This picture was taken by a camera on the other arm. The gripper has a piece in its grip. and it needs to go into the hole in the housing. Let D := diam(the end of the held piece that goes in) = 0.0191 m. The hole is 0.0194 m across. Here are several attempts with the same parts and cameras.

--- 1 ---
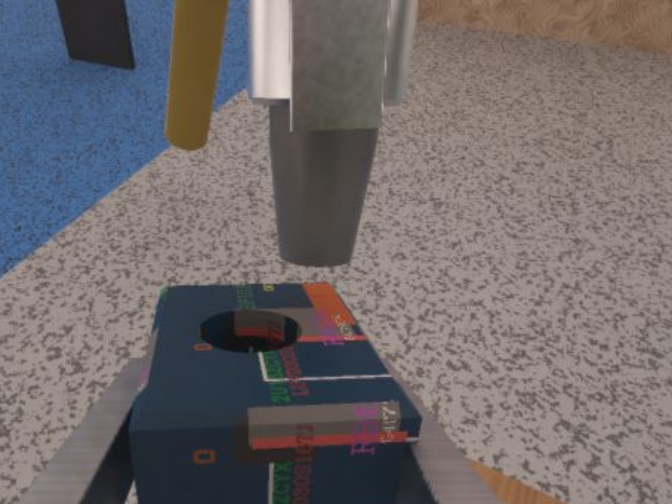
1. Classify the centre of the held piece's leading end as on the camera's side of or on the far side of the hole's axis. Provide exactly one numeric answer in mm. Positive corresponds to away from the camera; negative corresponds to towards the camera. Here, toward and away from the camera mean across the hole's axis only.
+12.1

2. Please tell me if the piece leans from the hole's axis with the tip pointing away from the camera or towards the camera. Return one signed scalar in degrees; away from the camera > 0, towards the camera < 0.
0.0

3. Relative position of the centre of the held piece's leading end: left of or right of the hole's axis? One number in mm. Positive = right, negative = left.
+11.9

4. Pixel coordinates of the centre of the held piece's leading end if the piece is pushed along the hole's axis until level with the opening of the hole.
(311, 307)

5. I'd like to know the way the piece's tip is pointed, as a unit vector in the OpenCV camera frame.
[-0.01, 0.89, 0.45]

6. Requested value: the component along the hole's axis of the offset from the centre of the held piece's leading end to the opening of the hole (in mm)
10.8

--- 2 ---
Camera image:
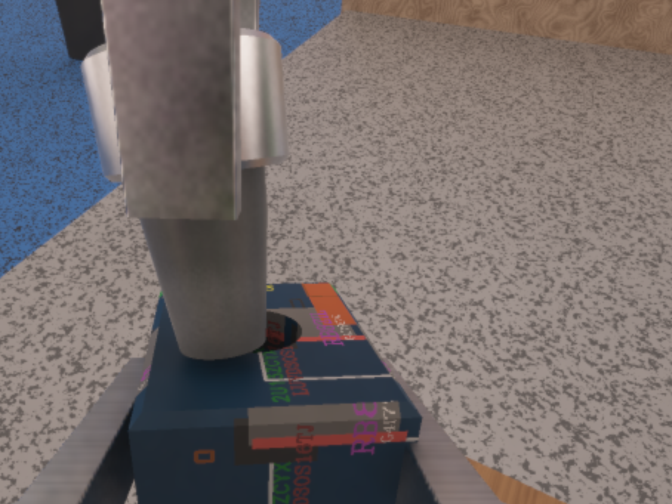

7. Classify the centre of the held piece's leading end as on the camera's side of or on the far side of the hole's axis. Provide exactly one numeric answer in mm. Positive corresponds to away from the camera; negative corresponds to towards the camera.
-10.3

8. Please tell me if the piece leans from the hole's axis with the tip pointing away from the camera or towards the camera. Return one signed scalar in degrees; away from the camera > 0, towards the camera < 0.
-5.6

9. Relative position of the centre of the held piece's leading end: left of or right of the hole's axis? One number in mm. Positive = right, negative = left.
-4.8

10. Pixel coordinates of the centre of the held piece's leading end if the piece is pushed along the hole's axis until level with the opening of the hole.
(223, 355)

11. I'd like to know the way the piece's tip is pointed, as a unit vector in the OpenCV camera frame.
[0.11, 0.92, 0.37]

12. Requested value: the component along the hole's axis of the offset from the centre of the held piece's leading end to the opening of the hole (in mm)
2.3

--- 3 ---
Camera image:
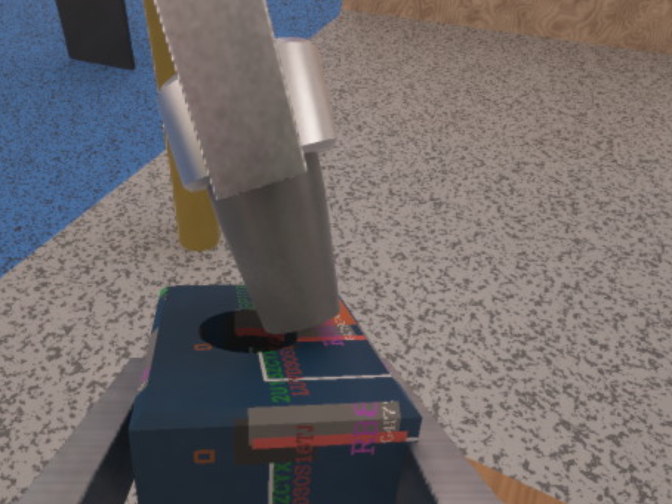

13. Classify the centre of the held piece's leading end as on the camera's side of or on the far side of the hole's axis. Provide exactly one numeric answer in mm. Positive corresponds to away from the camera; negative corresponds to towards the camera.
-0.4

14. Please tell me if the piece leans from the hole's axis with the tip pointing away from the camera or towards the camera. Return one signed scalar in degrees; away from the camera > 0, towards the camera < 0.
-9.2

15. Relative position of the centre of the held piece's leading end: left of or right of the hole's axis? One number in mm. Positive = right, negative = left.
+9.5

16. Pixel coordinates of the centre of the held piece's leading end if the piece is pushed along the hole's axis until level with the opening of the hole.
(301, 331)

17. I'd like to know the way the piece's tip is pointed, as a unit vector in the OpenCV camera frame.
[0.28, 0.92, 0.28]

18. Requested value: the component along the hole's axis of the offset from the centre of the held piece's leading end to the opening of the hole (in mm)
2.5

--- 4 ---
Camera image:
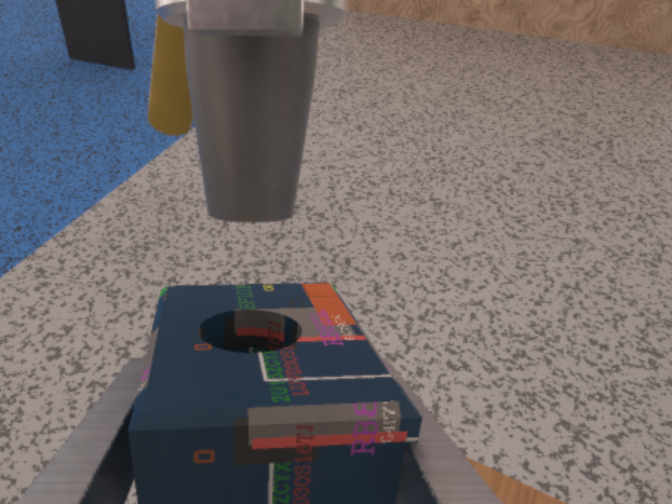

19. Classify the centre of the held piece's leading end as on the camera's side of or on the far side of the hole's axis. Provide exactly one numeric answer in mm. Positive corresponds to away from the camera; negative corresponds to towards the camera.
0.0

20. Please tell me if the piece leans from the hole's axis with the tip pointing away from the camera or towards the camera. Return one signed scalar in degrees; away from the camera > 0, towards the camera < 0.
0.0

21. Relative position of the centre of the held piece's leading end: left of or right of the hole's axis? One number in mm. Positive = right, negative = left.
0.0

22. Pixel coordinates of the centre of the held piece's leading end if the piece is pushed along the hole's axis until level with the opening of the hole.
(250, 329)

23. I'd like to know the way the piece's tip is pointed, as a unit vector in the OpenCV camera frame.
[-0.01, 0.89, 0.45]

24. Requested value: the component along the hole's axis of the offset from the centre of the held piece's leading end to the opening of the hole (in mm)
21.4

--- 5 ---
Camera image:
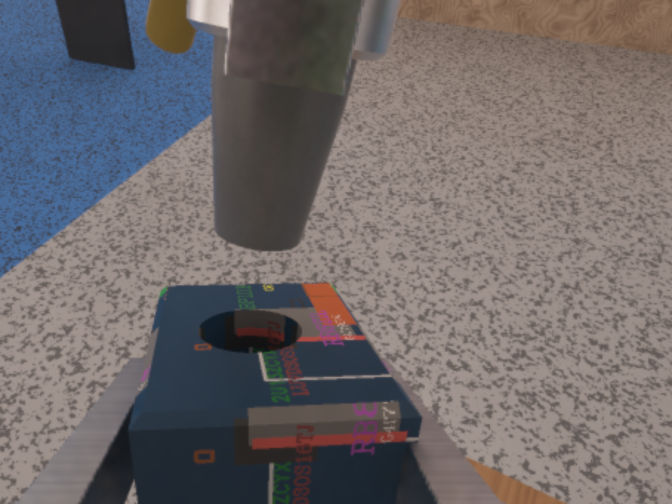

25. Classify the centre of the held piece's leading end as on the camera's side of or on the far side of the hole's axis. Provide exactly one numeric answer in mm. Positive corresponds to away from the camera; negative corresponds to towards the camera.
-3.2

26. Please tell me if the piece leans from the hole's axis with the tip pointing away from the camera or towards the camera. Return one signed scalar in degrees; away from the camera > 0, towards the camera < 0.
+7.9

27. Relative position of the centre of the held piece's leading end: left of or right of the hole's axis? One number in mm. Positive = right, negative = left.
+1.2

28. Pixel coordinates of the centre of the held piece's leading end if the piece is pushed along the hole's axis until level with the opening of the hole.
(256, 336)

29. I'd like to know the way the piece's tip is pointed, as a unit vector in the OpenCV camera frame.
[-0.15, 0.81, 0.57]

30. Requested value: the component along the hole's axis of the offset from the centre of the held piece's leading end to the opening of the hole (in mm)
18.9

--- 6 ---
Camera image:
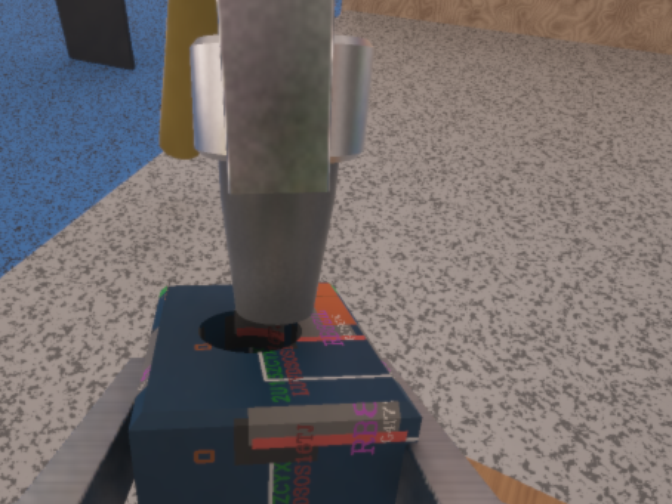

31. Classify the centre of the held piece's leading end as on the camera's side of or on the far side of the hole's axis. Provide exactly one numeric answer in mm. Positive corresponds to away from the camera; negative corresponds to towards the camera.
+1.0

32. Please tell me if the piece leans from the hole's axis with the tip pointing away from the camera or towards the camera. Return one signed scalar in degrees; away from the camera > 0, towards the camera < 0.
+1.0

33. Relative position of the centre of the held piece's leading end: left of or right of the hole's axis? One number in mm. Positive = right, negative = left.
+4.4

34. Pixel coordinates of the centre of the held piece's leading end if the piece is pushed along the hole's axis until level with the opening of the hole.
(273, 327)

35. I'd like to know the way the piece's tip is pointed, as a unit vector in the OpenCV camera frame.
[-0.01, 0.88, 0.47]

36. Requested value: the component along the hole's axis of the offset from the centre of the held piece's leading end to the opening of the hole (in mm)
3.8

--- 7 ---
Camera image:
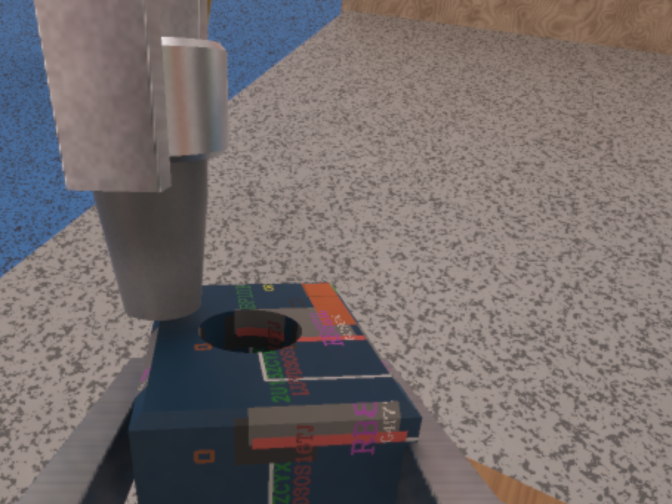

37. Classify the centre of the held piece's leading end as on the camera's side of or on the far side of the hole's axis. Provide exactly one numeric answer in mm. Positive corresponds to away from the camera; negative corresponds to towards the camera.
+4.8

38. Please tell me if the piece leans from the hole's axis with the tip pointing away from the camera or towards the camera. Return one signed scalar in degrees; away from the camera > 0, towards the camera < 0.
+0.9

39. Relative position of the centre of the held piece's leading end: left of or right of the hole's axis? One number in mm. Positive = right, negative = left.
-16.1

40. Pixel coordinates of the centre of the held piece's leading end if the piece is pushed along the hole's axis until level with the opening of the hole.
(164, 321)

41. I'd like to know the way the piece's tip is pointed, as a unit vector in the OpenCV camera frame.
[0.00, 0.88, 0.47]

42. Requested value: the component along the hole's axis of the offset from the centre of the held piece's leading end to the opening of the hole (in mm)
3.5

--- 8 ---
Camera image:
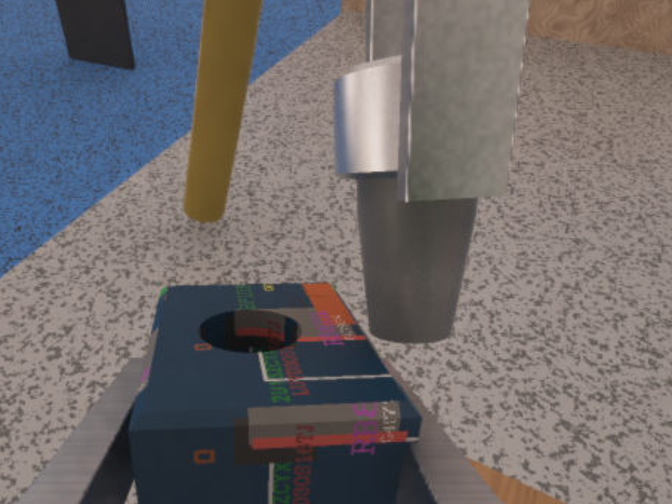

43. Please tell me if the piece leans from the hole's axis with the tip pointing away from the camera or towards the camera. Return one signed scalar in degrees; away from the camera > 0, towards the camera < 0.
-6.6

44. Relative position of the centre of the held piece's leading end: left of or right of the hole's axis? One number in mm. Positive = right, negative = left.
+29.0

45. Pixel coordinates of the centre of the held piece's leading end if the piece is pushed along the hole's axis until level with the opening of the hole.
(408, 336)

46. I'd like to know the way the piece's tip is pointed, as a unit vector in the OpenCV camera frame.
[0.06, 0.94, 0.33]

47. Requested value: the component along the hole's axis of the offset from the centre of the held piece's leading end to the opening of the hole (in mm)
1.2
